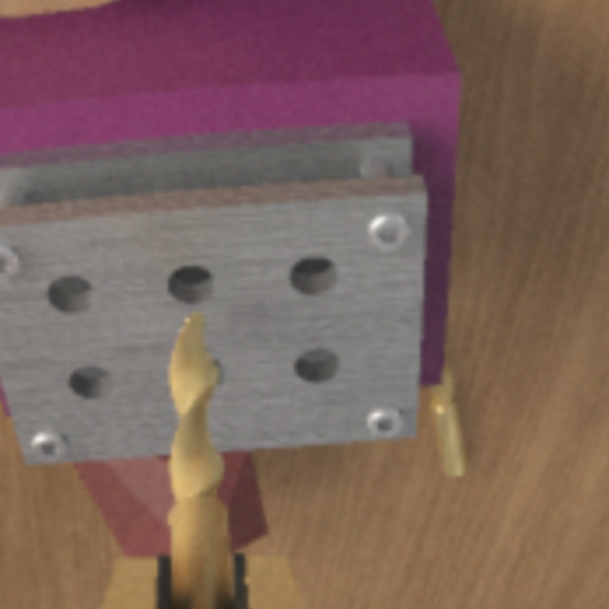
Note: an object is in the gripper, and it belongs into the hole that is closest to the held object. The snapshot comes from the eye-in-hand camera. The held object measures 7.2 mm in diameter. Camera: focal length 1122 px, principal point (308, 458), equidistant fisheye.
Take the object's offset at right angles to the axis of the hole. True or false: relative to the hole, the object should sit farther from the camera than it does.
False
